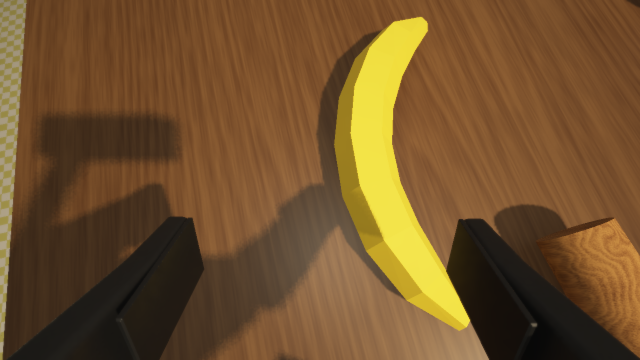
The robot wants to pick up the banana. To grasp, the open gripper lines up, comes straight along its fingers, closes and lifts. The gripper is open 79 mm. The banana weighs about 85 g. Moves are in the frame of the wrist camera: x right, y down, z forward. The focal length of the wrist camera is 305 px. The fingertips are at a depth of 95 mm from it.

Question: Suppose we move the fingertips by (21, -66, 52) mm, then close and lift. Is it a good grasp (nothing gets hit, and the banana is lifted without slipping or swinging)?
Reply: No
